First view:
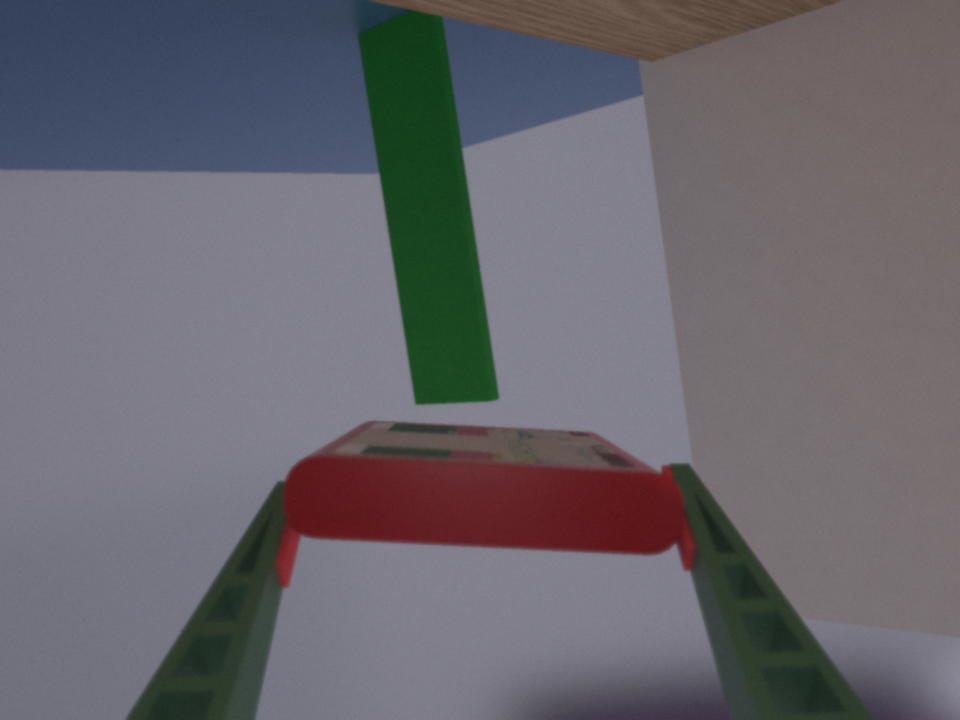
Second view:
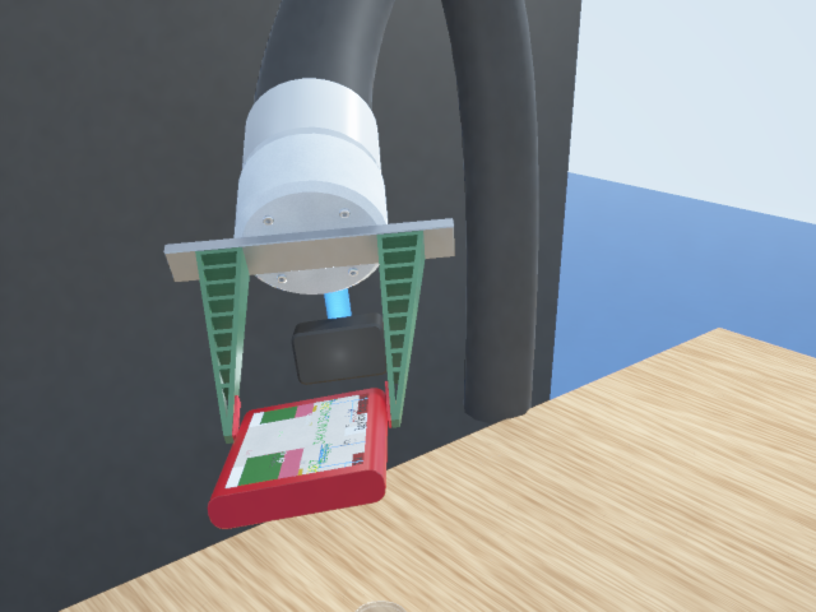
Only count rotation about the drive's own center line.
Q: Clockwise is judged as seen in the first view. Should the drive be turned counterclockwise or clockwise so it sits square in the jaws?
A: Counterclockwise
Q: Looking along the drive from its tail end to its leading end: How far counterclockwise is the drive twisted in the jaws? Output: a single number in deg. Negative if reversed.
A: -6
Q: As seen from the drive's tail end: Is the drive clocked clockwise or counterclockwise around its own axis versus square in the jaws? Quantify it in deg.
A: 6 deg clockwise
